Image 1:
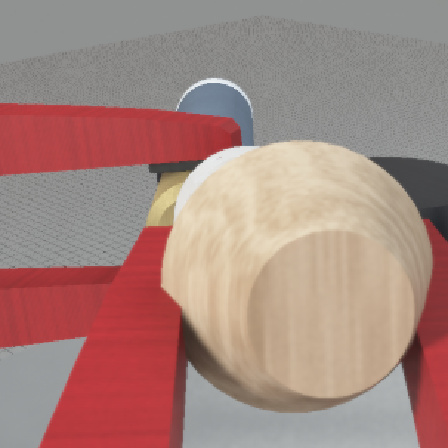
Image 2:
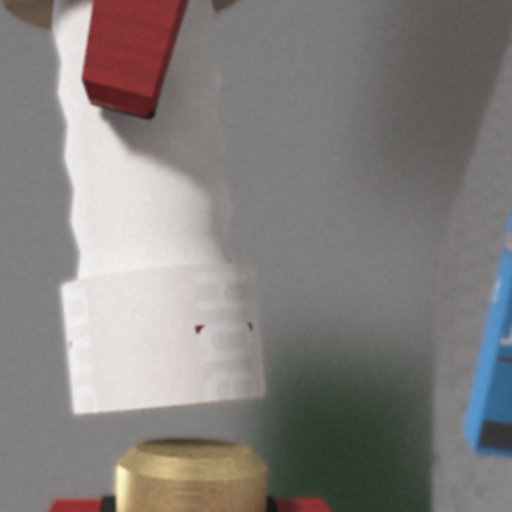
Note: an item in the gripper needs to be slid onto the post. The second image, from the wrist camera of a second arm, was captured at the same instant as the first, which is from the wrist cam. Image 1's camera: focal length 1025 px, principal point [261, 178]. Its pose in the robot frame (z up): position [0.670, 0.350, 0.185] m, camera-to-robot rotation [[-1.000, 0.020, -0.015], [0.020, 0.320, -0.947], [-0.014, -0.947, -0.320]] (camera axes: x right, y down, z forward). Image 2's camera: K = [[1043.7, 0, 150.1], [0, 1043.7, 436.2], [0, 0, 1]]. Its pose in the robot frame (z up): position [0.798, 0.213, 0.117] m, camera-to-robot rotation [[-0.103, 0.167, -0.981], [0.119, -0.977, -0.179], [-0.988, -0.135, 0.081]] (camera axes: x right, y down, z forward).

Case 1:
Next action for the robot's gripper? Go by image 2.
Tilt the item's back end 7.3° to the right and 7.1° nearer to the camera, pivoting on its leading end. Move the item 2.9 mm to the right and 8.6 mm nearer to the camera. Then push it straight on.
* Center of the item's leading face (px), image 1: [247, 219]
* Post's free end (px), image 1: [197, 234]
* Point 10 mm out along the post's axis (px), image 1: [194, 252]
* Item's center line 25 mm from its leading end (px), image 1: [268, 242]
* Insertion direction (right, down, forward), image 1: [-0.02, -0.23, 0.97]
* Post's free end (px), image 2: [193, 448]
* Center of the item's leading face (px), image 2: [169, 406]
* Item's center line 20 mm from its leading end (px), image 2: [154, 245]
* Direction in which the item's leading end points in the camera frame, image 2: [0.10, 0.99, 0.04]
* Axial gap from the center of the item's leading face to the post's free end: 3.6 mm
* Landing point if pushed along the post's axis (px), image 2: [169, 434]
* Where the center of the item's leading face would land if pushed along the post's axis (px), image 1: [247, 213]
